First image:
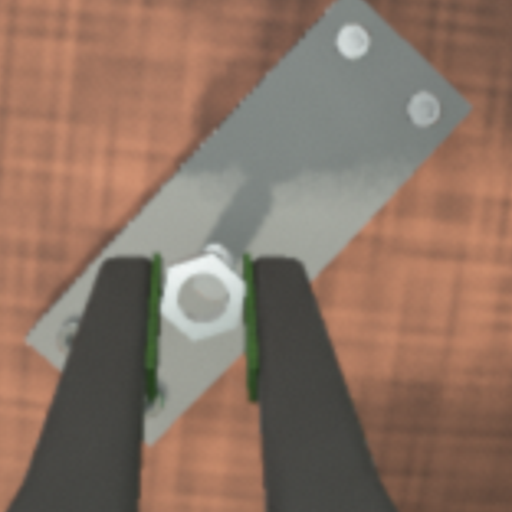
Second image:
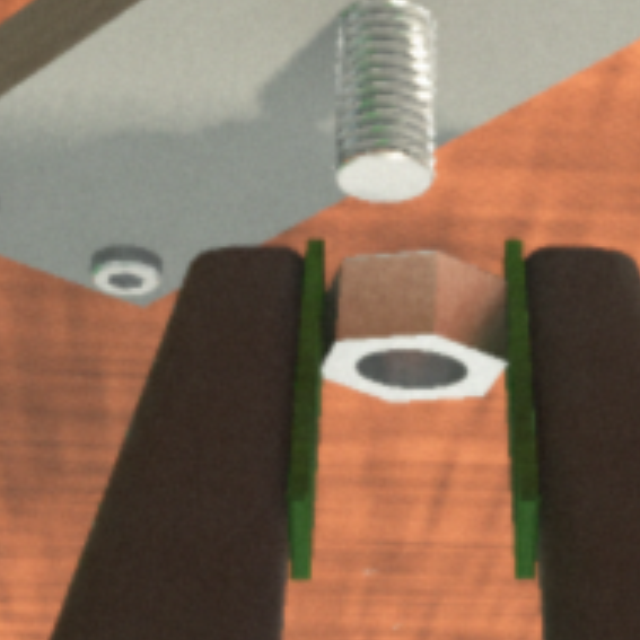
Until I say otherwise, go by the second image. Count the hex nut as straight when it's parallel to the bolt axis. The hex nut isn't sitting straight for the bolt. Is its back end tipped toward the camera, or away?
Away
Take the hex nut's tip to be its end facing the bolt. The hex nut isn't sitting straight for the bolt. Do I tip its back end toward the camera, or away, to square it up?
Toward
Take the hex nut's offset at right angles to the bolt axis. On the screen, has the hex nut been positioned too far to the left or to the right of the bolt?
It has been positioned too far to the right.
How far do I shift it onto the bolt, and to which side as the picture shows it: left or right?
1.9 mm to the left
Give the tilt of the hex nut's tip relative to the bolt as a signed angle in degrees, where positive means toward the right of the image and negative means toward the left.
+3°
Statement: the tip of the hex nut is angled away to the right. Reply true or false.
true
